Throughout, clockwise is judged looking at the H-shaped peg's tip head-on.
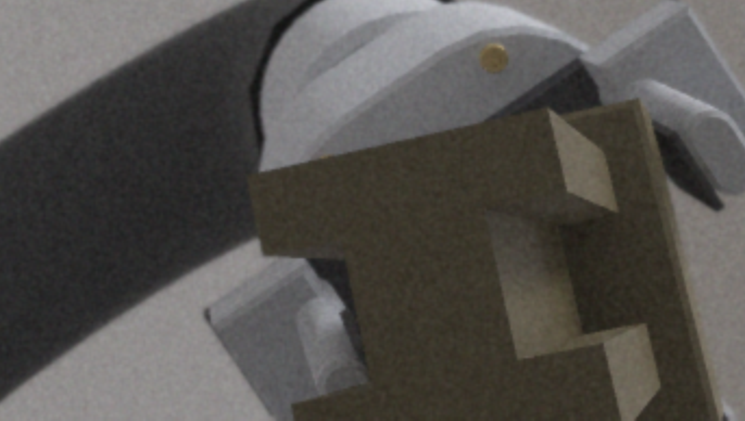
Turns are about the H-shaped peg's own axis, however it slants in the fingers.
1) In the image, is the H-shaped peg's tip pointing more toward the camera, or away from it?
Toward
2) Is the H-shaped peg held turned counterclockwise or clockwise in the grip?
Clockwise
